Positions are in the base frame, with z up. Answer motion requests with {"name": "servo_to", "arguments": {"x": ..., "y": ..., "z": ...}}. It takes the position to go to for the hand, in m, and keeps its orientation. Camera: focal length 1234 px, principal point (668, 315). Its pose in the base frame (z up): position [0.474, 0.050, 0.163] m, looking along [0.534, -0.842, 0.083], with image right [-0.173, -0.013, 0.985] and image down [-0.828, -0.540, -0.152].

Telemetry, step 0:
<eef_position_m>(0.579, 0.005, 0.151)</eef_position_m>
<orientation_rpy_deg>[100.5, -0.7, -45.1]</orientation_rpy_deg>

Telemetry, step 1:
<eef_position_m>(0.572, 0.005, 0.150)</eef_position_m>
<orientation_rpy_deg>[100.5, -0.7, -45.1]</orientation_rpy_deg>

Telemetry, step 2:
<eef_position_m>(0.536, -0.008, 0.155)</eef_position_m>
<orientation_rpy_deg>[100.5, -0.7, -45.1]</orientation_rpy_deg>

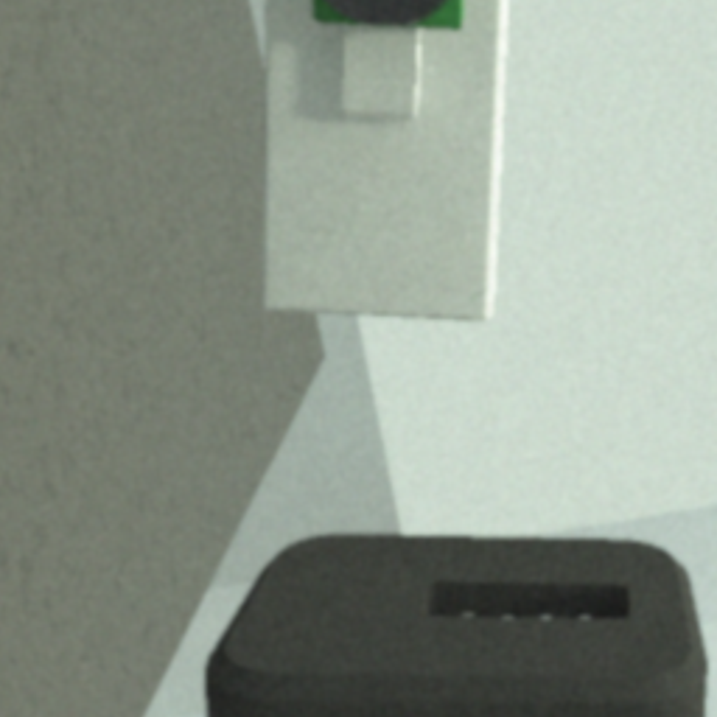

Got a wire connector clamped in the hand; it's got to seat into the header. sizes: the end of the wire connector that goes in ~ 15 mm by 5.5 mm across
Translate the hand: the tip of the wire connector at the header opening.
{"name": "servo_to", "arguments": {"x": 0.521, "y": -0.029, "z": 0.161}}
